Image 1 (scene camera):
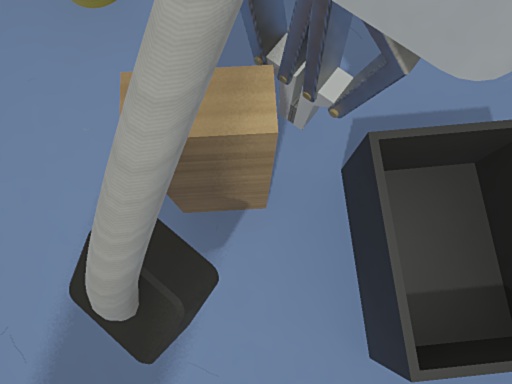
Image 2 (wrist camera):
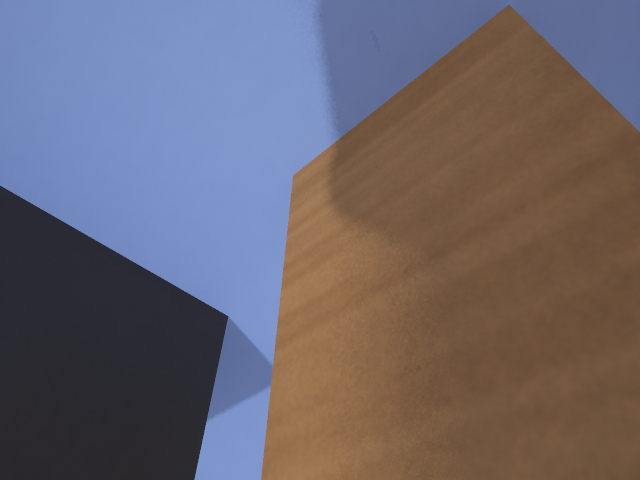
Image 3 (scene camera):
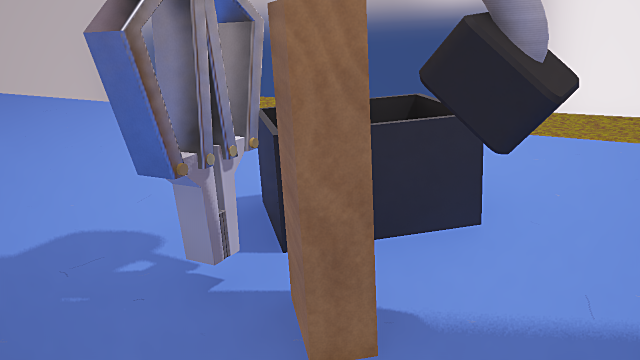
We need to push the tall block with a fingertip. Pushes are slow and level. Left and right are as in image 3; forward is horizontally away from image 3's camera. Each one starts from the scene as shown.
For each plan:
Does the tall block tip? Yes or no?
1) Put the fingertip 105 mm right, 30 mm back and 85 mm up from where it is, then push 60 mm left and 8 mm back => Yes
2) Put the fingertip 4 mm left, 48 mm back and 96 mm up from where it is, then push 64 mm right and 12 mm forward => Yes
